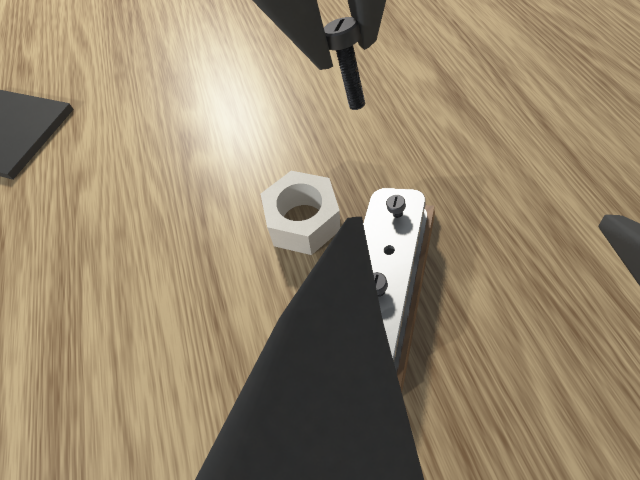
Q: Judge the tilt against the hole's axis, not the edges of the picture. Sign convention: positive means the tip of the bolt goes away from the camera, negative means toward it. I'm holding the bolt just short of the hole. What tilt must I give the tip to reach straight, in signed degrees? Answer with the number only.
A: 6.4
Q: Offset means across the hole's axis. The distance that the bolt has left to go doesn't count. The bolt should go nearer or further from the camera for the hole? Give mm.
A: Further, 4.7 mm.
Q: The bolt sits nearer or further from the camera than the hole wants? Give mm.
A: Nearer, 4.7 mm.
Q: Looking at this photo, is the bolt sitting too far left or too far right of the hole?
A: It's sitting too far right.
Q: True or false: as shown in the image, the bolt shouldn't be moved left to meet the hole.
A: False
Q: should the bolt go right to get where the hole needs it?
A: no
